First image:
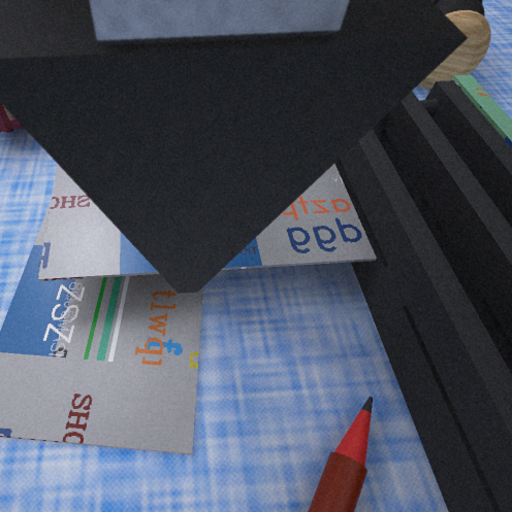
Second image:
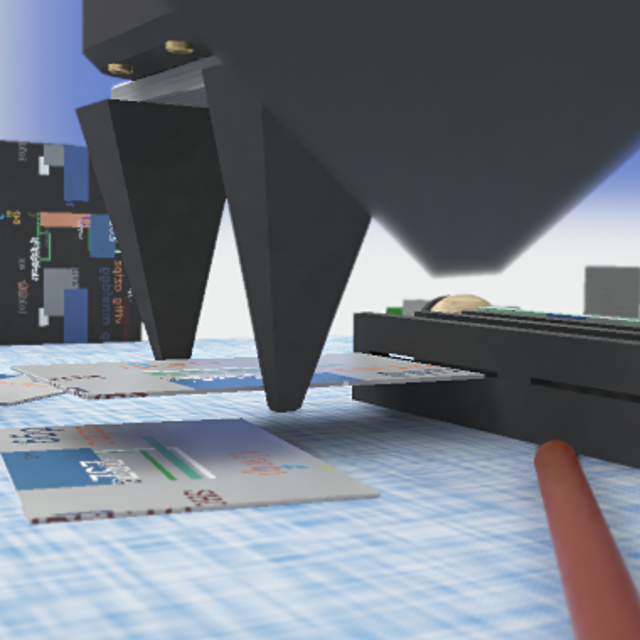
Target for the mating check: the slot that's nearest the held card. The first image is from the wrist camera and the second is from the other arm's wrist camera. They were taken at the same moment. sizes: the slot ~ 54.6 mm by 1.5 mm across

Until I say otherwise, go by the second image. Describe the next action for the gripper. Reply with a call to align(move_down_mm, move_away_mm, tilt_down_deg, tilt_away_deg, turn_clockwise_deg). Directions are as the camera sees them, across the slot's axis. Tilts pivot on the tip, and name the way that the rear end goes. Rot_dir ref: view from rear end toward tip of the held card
align(-0.2, -2.5, 0, 0, 0)
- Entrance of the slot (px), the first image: x=352, y=190
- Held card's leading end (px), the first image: x=344, y=186
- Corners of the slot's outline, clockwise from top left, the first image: x=327, y=132, x=387, y=262, x=384, y=265, x=326, y=137
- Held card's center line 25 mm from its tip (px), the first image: x=260, y=191
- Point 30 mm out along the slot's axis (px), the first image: x=250, y=196
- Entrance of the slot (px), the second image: x=428, y=363
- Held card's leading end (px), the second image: x=417, y=364
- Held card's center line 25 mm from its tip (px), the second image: x=323, y=368
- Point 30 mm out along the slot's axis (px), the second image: x=314, y=368
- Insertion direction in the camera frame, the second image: [0.83, -0.02, 0.56]
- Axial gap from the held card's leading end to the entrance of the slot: 1.4 mm
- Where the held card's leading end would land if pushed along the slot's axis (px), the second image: x=422, y=364
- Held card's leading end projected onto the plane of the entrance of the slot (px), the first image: x=349, y=186
